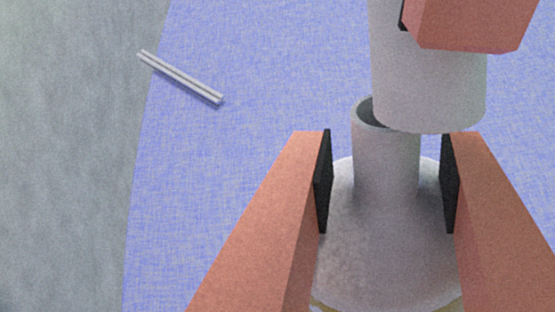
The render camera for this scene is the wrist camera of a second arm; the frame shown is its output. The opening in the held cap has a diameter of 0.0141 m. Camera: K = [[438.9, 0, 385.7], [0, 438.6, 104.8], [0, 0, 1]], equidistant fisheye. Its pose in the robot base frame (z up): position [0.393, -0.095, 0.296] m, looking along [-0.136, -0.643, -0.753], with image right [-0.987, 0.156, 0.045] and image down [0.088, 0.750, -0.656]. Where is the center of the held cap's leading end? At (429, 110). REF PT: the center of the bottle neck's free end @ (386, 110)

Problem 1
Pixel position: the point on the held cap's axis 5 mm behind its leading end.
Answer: (429, 80)
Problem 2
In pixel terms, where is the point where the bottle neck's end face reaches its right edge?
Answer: (422, 111)
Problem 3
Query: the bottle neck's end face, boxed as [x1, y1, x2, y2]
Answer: [349, 91, 422, 131]
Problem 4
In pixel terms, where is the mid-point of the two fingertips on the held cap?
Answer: (422, 7)
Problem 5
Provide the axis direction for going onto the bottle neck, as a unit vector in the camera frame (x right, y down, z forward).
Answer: [0.00, 0.84, 0.54]
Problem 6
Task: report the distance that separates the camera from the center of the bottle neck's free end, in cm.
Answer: 7.6 cm
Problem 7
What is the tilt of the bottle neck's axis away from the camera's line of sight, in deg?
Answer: 56 deg
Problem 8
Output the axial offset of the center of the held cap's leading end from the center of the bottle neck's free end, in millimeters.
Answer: 4 mm
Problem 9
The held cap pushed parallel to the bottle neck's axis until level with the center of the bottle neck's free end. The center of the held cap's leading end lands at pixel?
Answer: (427, 131)
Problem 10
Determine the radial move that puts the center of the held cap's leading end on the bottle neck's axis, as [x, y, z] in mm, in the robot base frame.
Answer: [5.7, -7.0, -2.0]
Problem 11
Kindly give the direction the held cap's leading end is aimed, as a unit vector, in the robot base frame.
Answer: [-0.02, 0.45, -0.89]
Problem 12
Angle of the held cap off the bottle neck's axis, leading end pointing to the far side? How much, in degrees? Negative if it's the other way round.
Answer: -10
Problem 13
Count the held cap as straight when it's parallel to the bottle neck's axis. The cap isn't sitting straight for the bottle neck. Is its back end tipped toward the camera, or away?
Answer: Away
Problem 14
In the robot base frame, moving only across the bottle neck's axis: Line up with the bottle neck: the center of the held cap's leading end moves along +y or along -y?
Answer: -y
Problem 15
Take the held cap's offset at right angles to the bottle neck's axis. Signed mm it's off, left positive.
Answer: -7 mm
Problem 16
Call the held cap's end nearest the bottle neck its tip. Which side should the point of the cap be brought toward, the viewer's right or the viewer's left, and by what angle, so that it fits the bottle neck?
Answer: The viewer's left, 3°
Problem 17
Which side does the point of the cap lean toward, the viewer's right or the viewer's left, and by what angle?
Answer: The viewer's right, 3°
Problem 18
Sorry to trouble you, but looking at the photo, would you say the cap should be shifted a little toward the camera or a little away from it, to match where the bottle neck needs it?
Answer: away
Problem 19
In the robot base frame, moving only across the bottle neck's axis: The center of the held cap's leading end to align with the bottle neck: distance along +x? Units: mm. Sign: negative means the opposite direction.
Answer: +6
